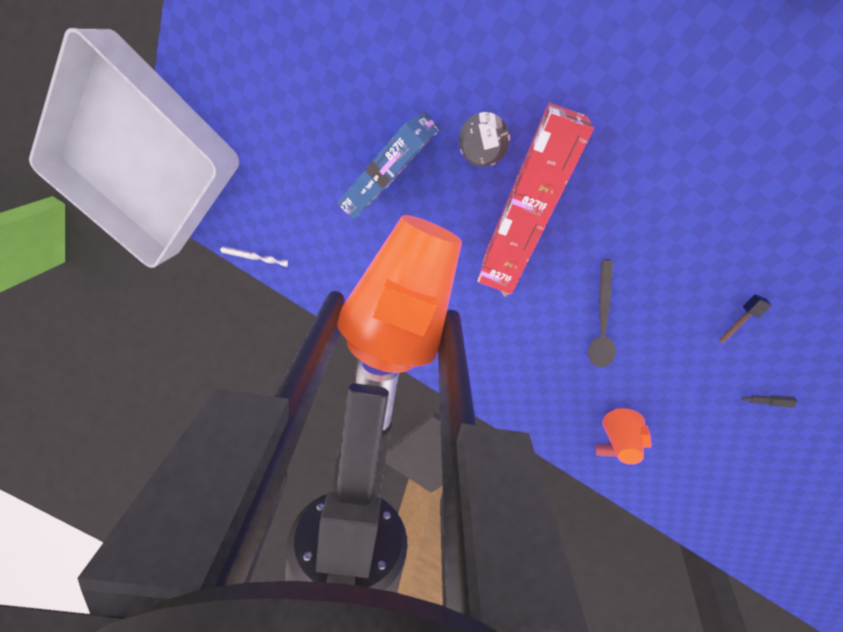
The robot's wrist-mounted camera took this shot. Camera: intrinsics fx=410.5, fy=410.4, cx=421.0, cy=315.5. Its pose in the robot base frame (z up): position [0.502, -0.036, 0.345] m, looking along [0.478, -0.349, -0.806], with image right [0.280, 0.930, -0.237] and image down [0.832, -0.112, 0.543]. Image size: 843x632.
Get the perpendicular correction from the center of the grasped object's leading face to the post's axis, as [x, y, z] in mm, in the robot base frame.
[0.8, -5.1, -18.8]
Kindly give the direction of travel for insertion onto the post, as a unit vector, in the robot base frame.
[0.90, -0.41, 0.15]
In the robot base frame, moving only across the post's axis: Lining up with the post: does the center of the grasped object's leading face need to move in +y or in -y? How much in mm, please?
5.1 mm -y
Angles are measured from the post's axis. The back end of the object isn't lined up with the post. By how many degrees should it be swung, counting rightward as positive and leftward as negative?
-13°
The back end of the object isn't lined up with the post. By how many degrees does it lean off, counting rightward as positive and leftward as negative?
+13°
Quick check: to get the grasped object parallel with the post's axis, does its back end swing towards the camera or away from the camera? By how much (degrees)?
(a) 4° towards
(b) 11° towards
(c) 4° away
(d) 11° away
a
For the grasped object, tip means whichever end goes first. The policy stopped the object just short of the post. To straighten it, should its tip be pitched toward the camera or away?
Its tip should be pitched away from the camera.
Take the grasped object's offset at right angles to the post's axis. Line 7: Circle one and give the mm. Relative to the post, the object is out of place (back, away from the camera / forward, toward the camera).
Forward, toward the camera, 19.5 mm
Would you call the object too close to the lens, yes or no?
Yes
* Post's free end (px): (379, 365)
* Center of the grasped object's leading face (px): (380, 350)
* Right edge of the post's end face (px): (395, 367)
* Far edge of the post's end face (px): (380, 356)
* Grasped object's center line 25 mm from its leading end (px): (402, 300)
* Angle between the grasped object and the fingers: 94°
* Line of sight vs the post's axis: 55°
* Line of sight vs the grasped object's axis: 62°
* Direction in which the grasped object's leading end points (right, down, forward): [-0.38, 0.85, 0.37]
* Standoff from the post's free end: 21.2 mm
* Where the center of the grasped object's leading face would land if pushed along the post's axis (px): (375, 389)
